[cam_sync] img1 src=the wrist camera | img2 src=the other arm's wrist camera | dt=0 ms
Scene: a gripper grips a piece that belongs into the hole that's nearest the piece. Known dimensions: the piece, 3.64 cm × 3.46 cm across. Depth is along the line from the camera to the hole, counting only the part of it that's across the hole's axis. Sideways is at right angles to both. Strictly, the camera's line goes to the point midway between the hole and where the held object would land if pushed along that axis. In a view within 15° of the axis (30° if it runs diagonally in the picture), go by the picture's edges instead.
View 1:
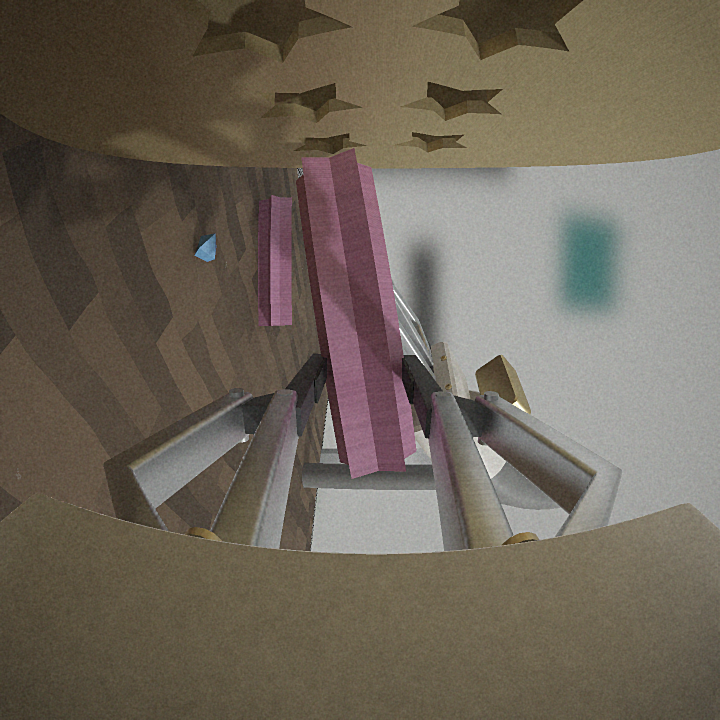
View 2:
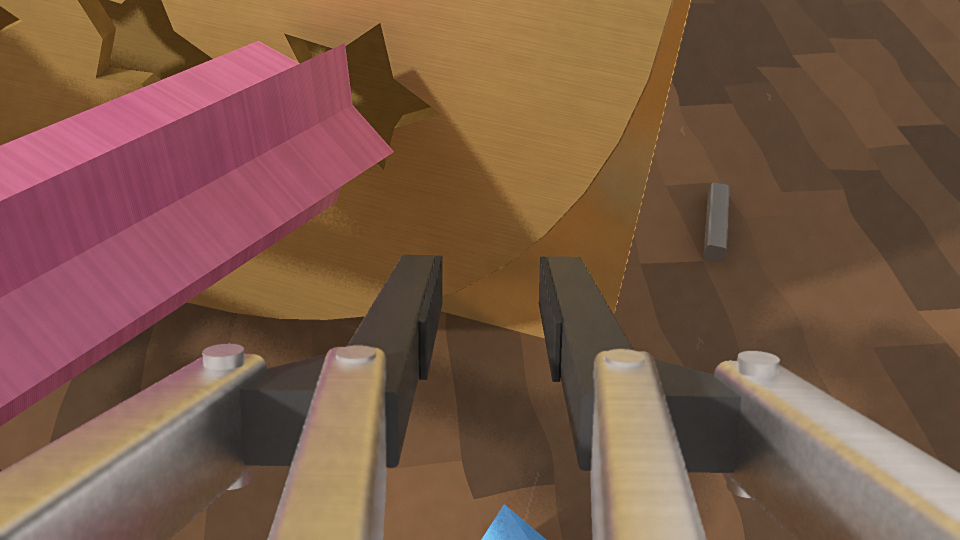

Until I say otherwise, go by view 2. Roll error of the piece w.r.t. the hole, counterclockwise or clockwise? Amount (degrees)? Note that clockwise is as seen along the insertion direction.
clockwise, 2 deg
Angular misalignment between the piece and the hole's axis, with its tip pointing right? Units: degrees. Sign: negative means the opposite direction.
16
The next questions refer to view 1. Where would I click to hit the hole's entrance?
[328, 144]
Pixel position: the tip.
[331, 168]
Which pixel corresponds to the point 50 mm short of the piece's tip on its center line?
[348, 270]
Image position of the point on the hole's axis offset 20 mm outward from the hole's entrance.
[329, 183]
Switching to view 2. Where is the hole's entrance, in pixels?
[356, 95]
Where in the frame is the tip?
[317, 117]
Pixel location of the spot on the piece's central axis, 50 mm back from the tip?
[120, 223]
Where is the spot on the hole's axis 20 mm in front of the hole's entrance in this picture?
[317, 147]
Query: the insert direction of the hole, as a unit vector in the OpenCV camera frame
[0.29, -0.66, 0.70]
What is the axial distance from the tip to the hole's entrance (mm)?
12.9 mm
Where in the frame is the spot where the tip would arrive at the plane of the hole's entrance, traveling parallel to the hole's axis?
[342, 85]
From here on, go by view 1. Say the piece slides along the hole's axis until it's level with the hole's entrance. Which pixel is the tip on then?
[331, 142]
